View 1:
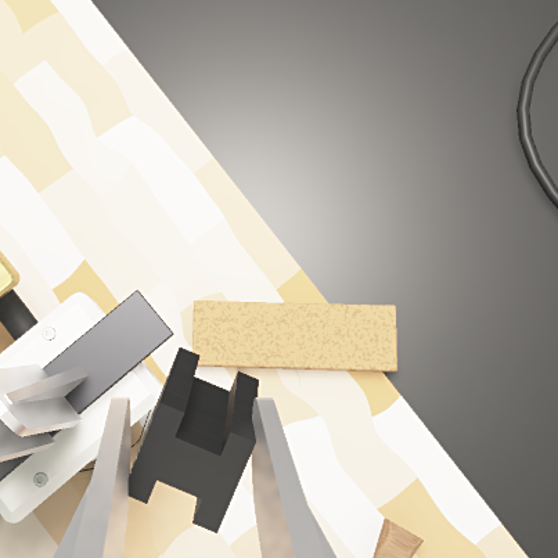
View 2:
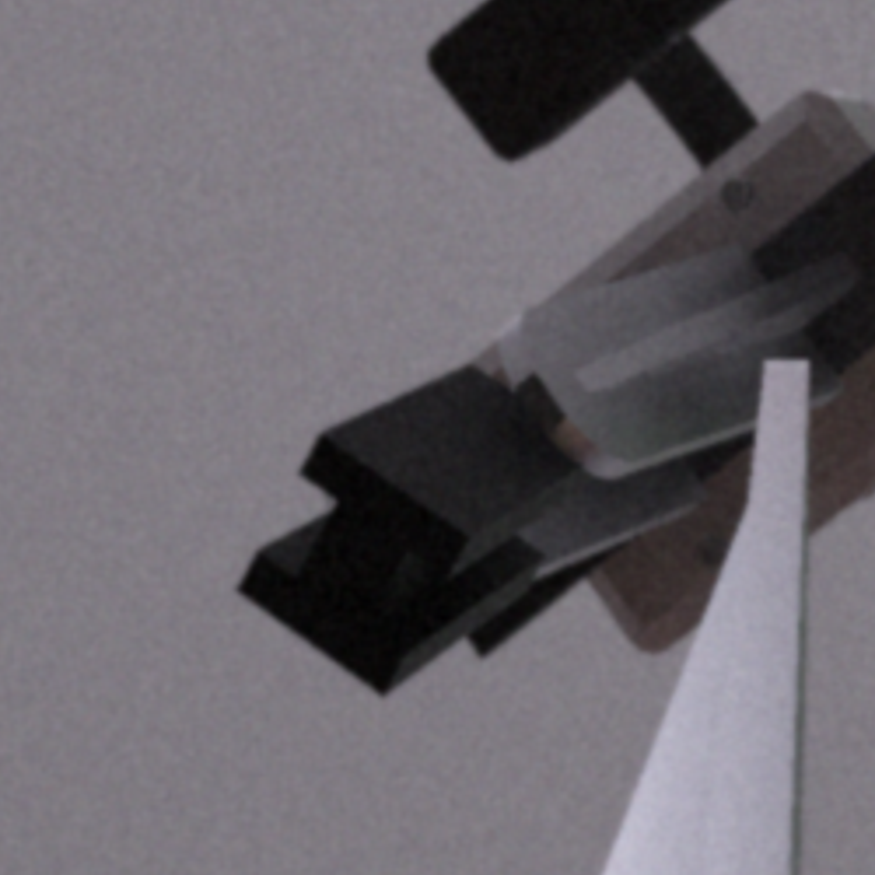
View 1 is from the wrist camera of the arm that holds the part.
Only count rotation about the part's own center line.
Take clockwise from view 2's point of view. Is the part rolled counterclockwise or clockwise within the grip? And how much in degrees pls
21° counterclockwise

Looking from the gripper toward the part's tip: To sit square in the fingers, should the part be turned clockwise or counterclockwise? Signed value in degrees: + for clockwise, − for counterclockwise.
-21

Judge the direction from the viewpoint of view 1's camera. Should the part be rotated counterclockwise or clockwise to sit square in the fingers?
counterclockwise
